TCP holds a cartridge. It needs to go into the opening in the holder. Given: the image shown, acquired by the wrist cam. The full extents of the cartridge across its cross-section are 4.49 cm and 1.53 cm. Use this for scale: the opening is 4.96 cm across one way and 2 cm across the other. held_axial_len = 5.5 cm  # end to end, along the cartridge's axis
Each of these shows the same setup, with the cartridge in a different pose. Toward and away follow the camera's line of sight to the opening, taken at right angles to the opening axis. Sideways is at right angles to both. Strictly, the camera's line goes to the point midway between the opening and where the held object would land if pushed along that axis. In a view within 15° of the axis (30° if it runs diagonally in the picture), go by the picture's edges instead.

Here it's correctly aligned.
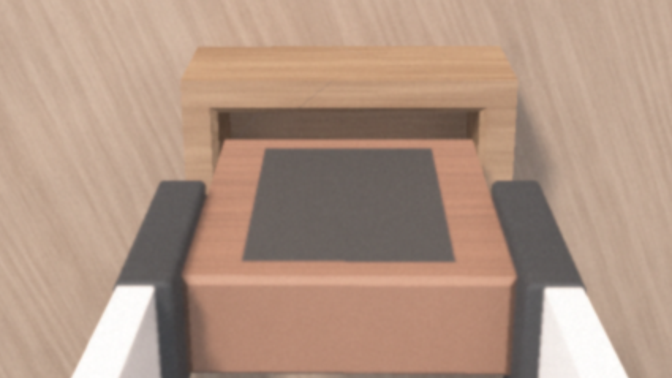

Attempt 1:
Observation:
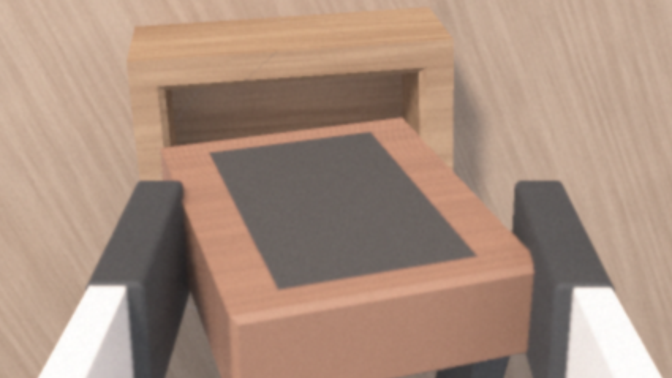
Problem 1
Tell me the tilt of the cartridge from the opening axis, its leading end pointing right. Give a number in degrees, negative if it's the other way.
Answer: -11
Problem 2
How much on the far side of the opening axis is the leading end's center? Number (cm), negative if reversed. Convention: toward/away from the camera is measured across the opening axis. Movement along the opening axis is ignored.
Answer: 0.1
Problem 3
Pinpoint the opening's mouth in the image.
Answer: [296, 131]

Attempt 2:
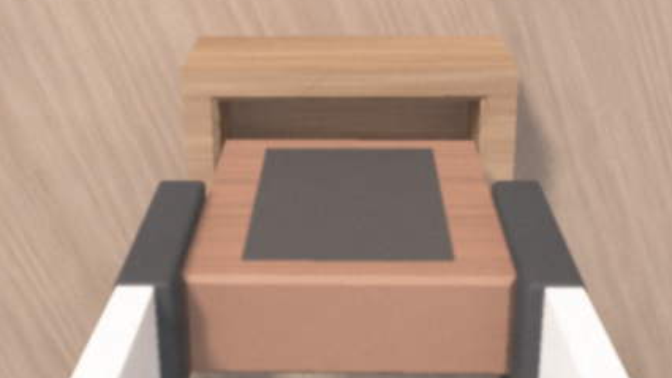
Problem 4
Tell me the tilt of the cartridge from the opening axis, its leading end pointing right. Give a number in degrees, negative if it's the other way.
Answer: 0
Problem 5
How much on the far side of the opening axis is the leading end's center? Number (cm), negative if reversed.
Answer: 0.2
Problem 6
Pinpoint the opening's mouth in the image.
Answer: [349, 152]

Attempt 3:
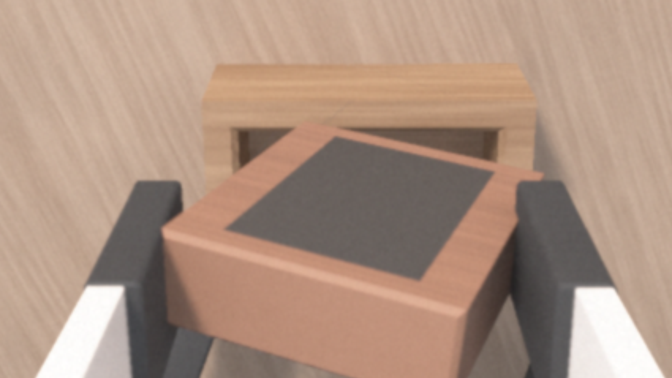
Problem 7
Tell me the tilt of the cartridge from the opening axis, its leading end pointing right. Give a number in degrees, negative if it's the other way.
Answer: 20
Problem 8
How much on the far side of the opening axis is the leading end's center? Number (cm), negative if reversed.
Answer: -0.3
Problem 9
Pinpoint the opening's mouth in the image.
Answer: [367, 182]

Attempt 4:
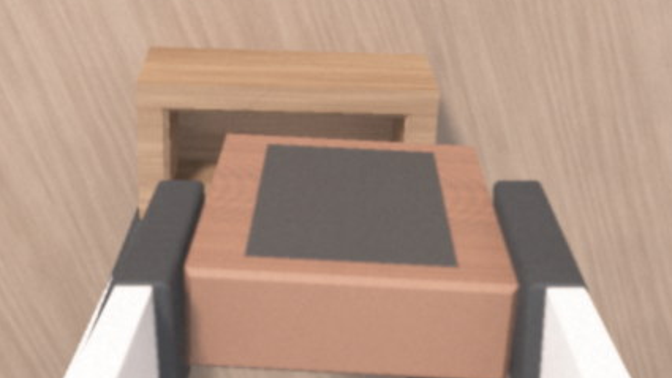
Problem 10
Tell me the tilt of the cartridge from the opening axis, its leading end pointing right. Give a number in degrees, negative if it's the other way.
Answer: 3
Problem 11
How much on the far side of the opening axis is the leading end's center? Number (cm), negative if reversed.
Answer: -0.8
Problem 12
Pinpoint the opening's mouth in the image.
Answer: [286, 160]

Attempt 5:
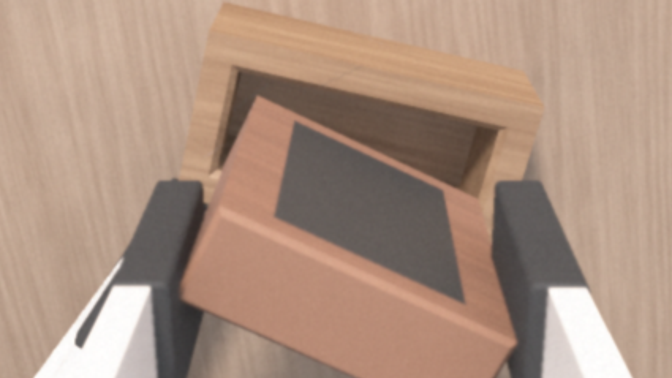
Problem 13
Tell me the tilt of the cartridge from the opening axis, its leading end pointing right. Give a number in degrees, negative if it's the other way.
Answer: 1
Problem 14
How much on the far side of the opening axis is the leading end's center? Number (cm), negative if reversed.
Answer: 0.5
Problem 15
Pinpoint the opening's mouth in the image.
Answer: [356, 152]

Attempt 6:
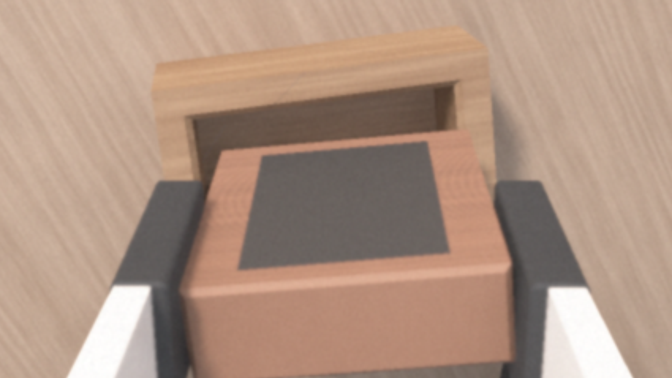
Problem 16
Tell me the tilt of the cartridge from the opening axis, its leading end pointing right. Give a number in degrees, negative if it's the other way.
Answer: 9
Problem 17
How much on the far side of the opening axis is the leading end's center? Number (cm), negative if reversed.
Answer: 0.4
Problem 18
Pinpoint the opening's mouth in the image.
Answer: [330, 155]

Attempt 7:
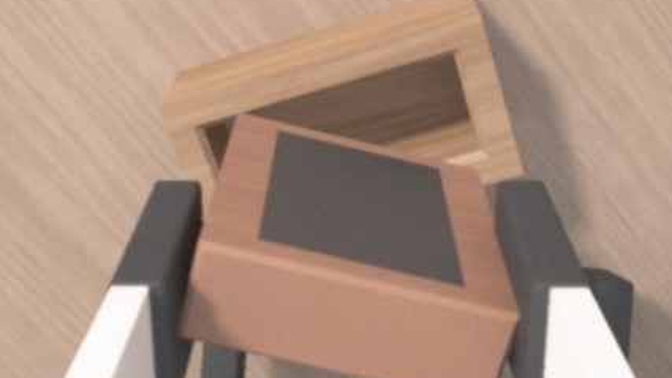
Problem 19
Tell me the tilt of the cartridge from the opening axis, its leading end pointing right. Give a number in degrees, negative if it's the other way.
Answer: 0
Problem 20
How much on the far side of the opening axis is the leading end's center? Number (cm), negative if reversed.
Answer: 0.4
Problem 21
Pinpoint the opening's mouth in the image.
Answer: [342, 142]
